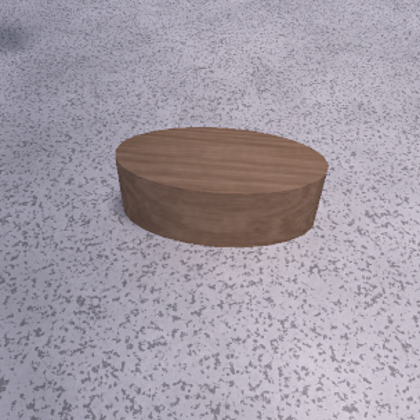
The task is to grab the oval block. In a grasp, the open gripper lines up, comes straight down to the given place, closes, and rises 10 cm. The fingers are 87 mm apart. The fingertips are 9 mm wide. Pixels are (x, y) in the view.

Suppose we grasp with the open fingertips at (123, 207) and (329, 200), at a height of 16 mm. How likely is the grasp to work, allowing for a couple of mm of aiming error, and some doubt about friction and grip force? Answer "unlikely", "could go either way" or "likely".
unlikely
